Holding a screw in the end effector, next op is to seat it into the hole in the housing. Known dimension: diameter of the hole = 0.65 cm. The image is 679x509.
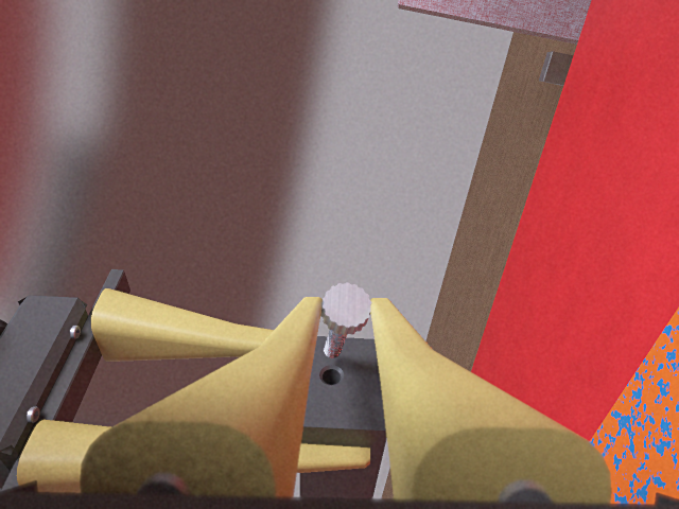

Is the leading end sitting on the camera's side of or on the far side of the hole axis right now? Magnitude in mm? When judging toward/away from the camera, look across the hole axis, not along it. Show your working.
Leading end at (332,350), hole at (331,375)
Gap along the axis ≈ 7.8 mm
Pushed straight in, it lands at (331,364)
Its miss has a component of 11.1 px away from the camera
Scale that way ≈ 2.39 px/mm
Offset = 11.1 / 2.39 = 4.6 mm
Final answer: Far side, 4.6 mm

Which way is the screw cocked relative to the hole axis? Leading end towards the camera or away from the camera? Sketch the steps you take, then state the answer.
Leading end at (332,350)
30 mm back along its center line: (344,312)
If it were straight, that would be at (337,290)
The difference has a component of 18.7 px towards the camera
At about 2.46 px/mm, that's 18.7 / 2.46 = 7.6 mm
Its back end leans asin(7.6 / 30) = 15° that way, so its leading end points away from the camera
Final answer: Away

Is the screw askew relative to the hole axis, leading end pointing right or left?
Left

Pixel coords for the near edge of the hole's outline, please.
(331,383)

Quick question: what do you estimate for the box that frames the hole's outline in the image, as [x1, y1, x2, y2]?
[322, 367, 340, 383]

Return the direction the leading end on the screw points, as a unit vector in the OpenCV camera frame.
[-0.13, 0.53, 0.84]
